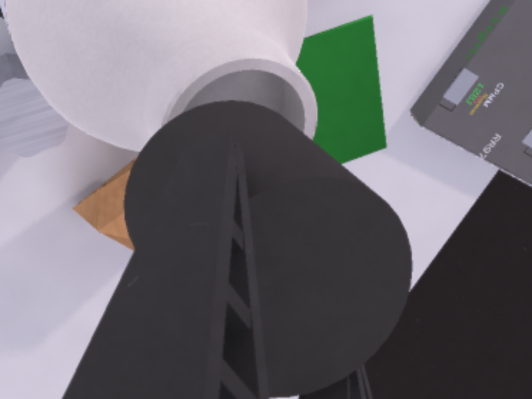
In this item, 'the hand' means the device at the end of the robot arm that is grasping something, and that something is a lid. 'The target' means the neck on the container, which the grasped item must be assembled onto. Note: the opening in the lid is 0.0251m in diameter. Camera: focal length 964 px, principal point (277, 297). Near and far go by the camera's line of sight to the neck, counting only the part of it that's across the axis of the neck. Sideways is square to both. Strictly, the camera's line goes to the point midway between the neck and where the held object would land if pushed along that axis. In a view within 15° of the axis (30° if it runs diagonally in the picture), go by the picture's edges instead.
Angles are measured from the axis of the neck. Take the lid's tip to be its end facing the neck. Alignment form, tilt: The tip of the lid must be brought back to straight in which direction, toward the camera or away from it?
The tip must be brought back 10° toward the camera.
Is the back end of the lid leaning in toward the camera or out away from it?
toward
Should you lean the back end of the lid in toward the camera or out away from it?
away
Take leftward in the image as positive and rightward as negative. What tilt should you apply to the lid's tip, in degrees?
-6°
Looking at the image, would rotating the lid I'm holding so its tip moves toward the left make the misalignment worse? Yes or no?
Yes
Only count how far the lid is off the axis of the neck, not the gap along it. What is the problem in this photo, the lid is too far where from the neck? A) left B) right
A
